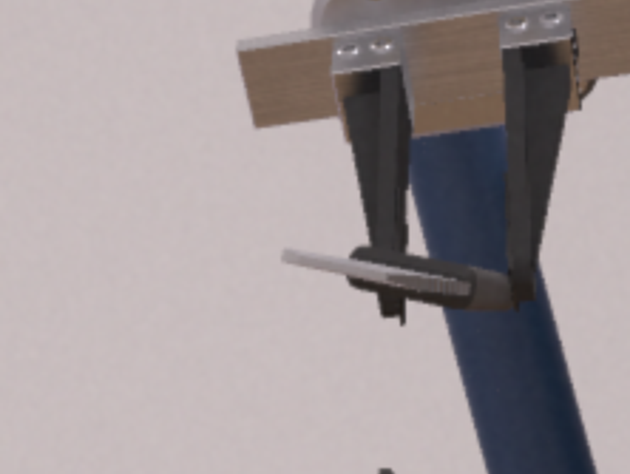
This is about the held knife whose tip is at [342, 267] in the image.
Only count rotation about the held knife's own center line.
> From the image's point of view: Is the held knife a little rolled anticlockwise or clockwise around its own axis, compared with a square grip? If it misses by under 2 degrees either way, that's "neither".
clockwise
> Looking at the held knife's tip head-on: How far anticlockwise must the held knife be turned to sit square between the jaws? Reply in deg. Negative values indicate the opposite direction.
19
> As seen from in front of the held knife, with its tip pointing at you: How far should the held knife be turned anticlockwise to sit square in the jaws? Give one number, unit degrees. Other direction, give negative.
19
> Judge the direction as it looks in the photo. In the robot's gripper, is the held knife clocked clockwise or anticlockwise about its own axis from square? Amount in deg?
clockwise, 19 degrees
